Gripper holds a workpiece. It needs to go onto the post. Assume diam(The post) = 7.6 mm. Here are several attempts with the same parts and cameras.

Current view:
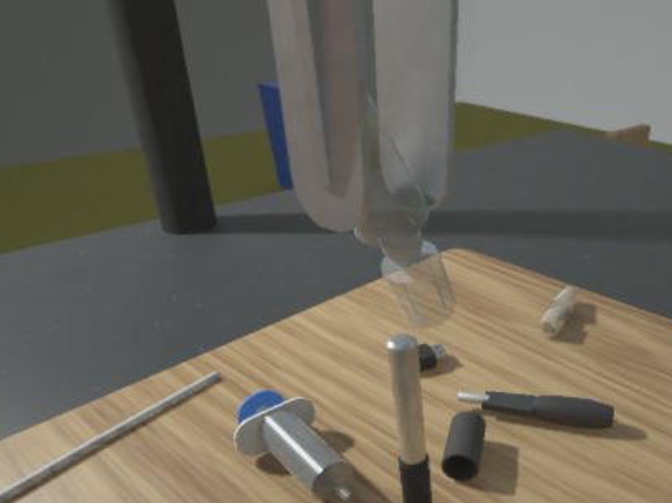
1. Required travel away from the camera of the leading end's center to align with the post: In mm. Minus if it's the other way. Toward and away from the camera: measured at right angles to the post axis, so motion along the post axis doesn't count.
-10.4
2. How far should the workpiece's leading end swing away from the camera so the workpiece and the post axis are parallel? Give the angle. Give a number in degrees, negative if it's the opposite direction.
-18
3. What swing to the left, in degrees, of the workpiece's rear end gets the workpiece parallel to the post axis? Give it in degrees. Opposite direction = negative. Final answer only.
-15
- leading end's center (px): [430, 308]
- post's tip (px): [402, 339]
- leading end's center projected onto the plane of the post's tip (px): [431, 317]

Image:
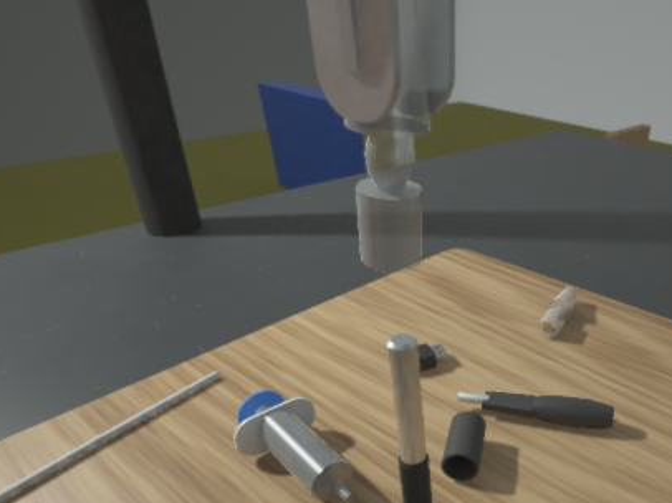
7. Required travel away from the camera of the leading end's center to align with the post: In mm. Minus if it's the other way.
-6.8
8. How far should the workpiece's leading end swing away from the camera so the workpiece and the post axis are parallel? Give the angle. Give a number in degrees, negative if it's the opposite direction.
-3
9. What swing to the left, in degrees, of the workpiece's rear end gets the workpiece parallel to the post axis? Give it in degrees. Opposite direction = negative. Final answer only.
4
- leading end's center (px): [391, 259]
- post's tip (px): [402, 339]
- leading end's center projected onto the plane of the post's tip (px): [398, 326]

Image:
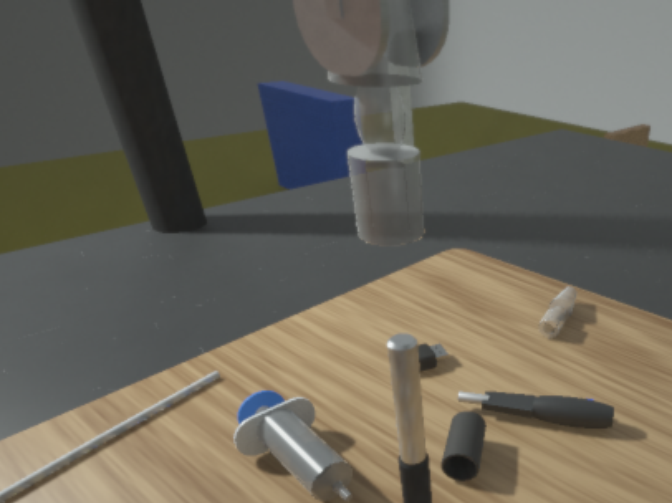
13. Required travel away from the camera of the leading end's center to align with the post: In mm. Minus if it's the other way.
0.0
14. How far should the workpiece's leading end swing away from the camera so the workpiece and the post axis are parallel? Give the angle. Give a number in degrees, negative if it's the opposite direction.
0
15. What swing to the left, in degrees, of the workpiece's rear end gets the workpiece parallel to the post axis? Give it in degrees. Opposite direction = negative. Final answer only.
0
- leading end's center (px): [391, 234]
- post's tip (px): [402, 339]
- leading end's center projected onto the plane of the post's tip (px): [402, 339]

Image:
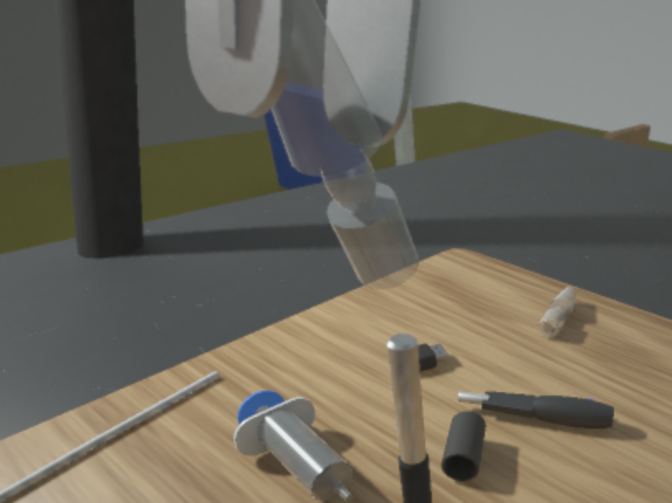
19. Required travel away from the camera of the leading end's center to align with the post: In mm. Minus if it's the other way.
0.8
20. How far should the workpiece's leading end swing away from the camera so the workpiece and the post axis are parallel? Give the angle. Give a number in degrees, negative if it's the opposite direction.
-17
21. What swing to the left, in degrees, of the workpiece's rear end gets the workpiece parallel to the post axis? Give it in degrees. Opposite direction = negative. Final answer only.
-14
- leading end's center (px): [388, 267]
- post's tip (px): [402, 339]
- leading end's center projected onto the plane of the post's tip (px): [396, 341]

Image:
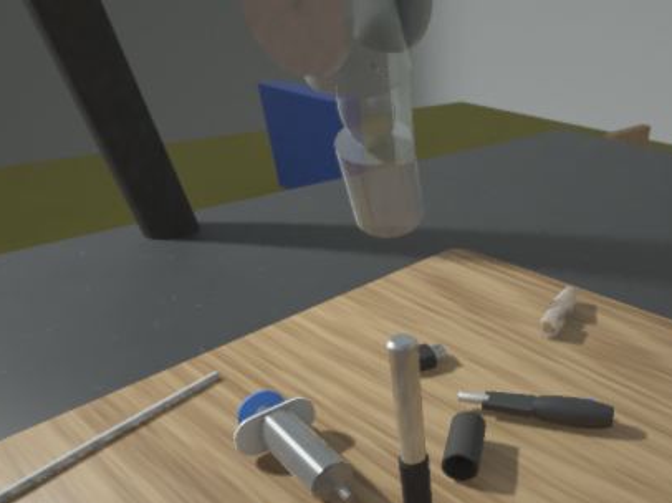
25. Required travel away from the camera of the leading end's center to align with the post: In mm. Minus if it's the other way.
2.8
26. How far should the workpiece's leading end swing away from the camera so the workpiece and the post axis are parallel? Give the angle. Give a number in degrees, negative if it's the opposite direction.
-21
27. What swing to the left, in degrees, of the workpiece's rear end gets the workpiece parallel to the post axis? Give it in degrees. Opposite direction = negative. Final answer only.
-6
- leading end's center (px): [390, 215]
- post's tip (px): [402, 339]
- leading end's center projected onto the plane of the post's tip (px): [403, 345]

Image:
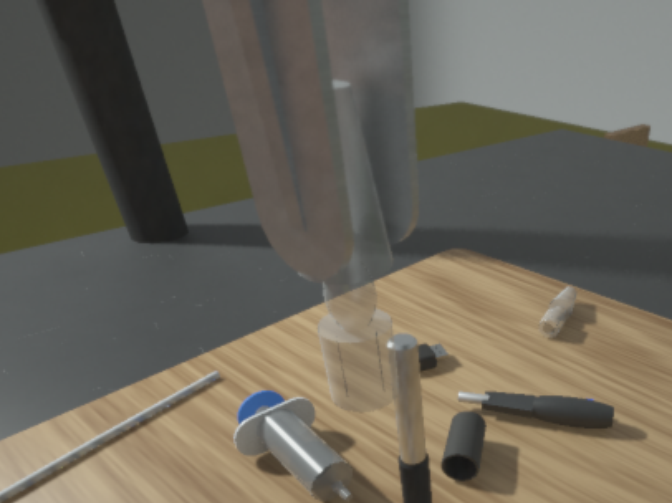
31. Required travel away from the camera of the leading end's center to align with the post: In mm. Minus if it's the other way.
21.3
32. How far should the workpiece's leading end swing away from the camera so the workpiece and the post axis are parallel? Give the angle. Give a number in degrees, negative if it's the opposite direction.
0
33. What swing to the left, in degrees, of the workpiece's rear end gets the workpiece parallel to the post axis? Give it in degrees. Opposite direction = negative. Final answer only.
0
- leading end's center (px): [365, 392]
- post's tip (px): [402, 339]
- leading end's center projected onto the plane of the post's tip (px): [366, 393]

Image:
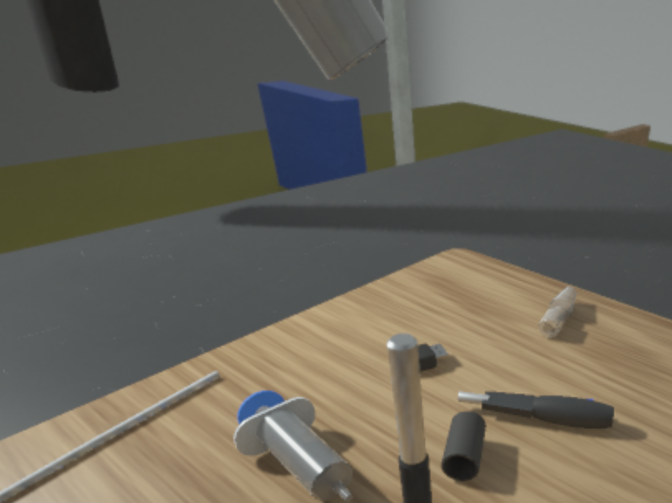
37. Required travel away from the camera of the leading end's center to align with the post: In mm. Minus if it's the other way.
-2.5
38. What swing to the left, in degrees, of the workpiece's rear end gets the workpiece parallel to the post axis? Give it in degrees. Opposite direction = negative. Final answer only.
-31
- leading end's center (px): [359, 58]
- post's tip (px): [402, 339]
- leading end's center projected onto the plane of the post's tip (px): [390, 334]

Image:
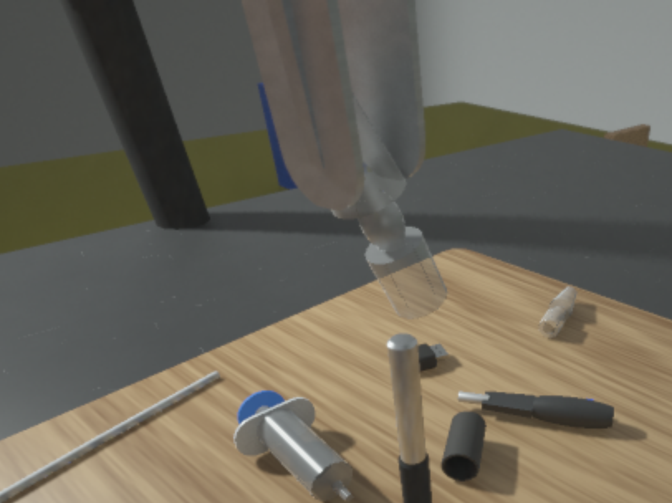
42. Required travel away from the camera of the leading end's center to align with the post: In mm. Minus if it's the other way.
-7.2
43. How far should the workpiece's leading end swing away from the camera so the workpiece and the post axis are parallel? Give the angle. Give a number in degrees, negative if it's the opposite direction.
-8
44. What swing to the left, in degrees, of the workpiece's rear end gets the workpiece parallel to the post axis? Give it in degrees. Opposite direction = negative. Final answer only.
-19
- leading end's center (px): [421, 300]
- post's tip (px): [402, 339]
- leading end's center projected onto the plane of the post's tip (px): [423, 323]
